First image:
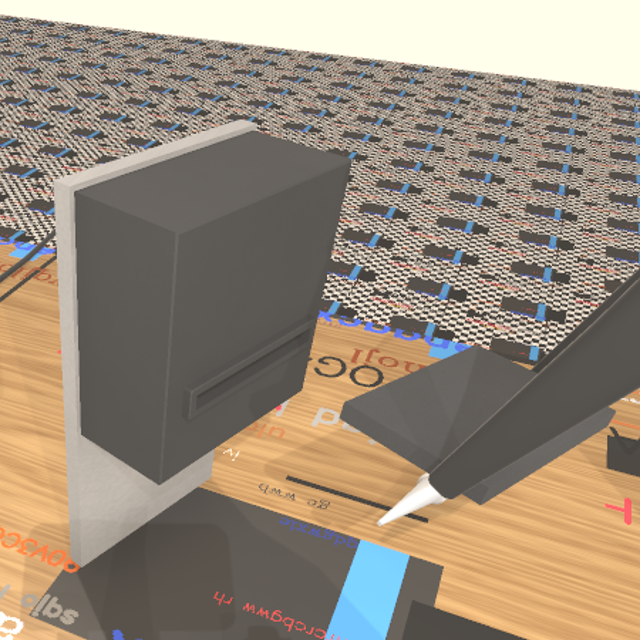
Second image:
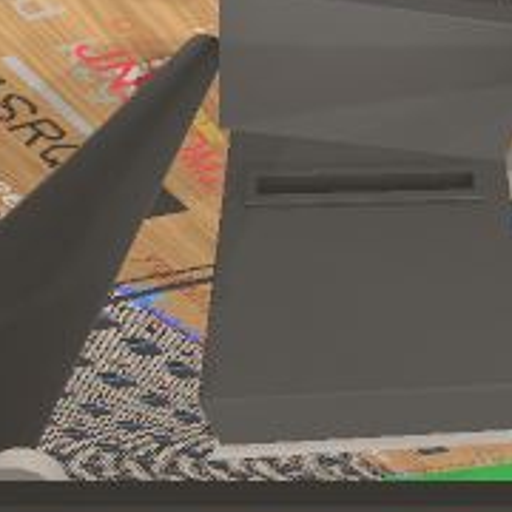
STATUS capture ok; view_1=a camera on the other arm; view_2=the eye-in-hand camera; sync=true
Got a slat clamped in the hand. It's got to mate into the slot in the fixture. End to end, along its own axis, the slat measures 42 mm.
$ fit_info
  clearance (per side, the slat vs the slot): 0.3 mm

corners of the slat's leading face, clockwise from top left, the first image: (343, 401), (476, 344), (470, 359), (338, 418)
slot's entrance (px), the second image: (365, 183)
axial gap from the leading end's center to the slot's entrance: 50.9 mm
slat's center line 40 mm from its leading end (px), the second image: (397, 9)
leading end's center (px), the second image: (365, 136)
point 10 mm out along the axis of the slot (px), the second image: (366, 163)
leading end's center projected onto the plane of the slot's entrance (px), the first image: (266, 314)
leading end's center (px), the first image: (411, 378)
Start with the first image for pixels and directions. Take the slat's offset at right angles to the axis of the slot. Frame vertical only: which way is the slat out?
Toward the top
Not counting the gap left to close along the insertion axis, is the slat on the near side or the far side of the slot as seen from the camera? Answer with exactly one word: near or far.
near
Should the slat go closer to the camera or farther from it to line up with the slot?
Farther
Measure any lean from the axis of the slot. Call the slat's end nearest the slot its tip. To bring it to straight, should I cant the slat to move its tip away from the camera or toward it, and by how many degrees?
Tip toward the camera, 7°
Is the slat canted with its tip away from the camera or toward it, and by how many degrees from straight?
Tip away from the camera, 7°
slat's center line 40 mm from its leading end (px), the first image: (544, 450)
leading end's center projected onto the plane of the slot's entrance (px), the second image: (364, 244)
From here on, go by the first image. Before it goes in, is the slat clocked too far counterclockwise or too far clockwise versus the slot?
clockwise
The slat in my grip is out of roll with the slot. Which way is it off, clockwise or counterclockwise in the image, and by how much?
Clockwise, by 4°.
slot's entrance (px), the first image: (256, 366)
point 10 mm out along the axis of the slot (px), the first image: (281, 378)
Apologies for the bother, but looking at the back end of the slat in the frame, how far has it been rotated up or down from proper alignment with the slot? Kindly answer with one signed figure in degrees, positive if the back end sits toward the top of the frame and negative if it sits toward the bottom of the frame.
-4°
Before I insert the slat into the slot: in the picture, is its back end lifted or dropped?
Dropped
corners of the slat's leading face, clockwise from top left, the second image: (223, 109), (501, 142), (502, 161), (219, 129)
